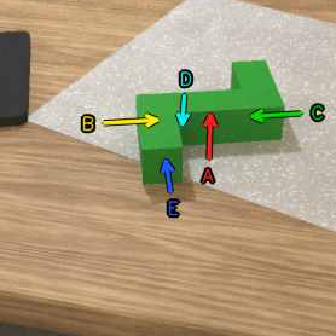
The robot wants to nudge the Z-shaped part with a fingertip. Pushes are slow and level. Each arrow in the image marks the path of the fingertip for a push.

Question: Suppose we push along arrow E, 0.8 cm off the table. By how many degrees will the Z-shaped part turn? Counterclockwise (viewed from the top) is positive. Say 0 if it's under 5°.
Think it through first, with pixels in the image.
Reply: The push goes from [170, 191] to [165, 161].
In the image, it goes mostly up.
The center of mass is at [209, 117]. Projected to the push's height, it's at [208, 125].
The push's line passes left of the center of mass.
Pushing up, left of the center of mass, turns it clockwise.
Answer: -10
